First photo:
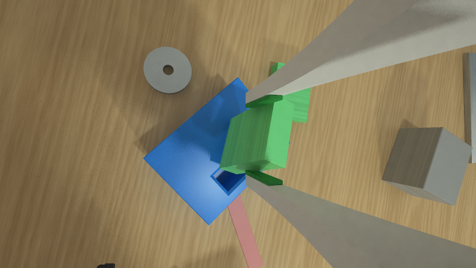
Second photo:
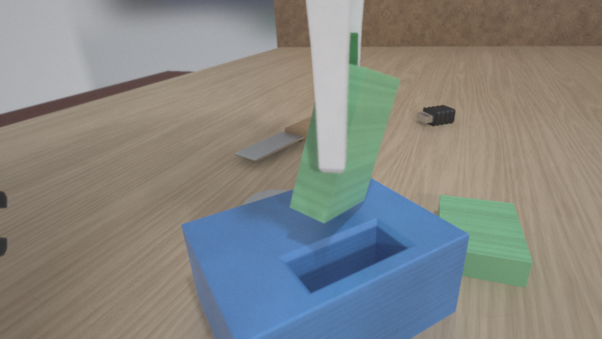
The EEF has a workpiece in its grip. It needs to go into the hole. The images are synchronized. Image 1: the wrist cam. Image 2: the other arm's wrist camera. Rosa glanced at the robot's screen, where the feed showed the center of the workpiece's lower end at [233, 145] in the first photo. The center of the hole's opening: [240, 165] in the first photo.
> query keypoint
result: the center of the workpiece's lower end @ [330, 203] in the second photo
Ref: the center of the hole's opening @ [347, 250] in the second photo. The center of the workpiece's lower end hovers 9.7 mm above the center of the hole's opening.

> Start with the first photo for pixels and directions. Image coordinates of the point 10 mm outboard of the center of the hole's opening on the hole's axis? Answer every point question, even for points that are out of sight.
[244, 167]

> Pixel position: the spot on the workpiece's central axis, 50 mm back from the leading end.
[278, 130]

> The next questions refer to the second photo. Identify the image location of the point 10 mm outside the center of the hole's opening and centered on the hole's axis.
[347, 227]

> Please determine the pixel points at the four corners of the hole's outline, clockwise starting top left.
[285, 258], [376, 221], [408, 244], [310, 288]

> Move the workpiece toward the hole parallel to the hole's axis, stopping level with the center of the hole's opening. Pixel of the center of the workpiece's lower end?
[330, 224]

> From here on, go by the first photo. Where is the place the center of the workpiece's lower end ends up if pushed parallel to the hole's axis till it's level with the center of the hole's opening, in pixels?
[230, 145]

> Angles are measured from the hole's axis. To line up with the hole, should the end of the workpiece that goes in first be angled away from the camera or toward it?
away

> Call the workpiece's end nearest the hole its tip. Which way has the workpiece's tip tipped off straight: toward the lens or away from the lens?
Toward the lens, by 10°.

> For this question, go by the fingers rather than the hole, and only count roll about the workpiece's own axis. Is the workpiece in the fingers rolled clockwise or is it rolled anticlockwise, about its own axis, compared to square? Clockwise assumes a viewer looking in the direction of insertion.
clockwise

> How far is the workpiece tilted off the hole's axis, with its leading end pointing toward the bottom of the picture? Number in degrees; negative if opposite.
+16

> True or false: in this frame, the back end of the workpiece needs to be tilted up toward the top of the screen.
False

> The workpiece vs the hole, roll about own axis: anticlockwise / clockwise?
anticlockwise

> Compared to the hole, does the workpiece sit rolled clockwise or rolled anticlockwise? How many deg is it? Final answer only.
anticlockwise, 29 degrees

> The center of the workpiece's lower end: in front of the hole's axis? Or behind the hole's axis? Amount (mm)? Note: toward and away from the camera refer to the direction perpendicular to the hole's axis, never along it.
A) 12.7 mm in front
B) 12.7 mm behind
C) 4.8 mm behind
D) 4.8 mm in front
A

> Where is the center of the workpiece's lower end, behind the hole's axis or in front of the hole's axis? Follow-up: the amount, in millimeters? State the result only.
in front, 12.7 mm

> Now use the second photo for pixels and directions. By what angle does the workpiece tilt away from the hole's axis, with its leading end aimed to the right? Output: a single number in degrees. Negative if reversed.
-15

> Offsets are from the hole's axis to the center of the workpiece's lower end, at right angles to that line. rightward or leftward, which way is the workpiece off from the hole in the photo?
leftward

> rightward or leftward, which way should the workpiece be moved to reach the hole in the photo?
rightward
